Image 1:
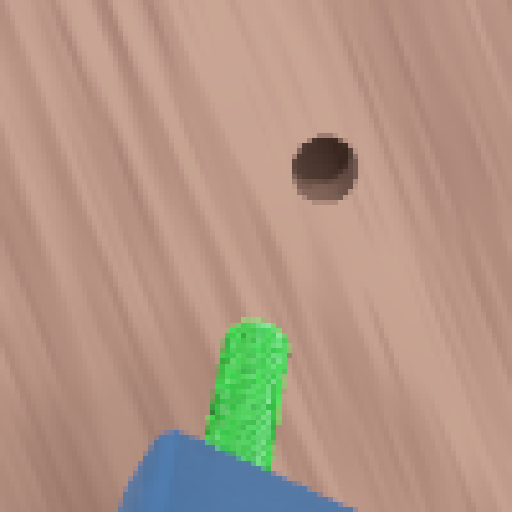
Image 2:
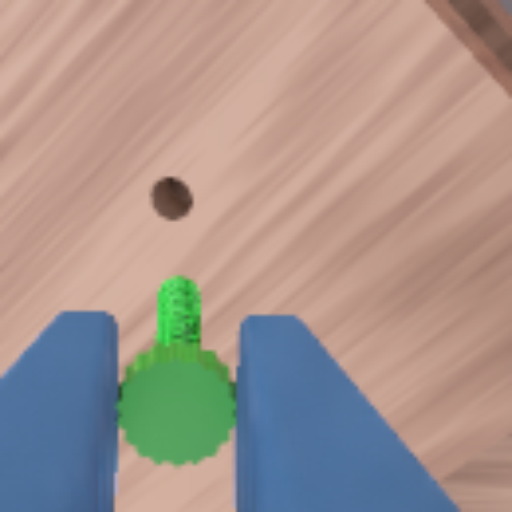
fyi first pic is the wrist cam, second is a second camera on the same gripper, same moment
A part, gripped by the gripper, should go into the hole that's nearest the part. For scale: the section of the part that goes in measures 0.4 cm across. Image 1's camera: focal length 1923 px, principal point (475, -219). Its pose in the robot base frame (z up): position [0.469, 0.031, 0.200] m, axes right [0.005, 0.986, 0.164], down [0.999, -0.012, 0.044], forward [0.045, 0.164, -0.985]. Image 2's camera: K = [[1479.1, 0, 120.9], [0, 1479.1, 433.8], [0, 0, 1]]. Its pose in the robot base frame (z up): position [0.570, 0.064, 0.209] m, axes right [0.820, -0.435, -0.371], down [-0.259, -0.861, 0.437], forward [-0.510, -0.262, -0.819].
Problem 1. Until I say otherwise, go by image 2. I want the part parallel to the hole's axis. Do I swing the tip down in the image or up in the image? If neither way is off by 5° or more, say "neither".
neither

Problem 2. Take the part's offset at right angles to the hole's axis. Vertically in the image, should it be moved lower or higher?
Higher

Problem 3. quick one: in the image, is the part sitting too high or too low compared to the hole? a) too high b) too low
b

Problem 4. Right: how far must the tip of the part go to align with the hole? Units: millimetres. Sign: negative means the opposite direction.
-7.6

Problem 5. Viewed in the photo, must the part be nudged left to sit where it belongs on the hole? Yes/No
Yes

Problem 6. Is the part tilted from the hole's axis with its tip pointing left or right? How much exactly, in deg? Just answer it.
Left, 19°
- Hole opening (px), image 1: (325, 169)
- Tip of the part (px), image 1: (256, 345)
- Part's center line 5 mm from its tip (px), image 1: (246, 400)
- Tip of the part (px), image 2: (179, 295)
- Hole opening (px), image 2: (171, 198)
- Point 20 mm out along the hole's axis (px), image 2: (97, 264)
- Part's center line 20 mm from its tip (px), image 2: (177, 391)
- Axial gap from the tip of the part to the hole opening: 18.6 mm
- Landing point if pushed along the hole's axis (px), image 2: (240, 230)
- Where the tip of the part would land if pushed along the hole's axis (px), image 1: (242, 254)

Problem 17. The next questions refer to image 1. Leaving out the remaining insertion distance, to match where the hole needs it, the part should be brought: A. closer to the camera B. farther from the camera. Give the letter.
A
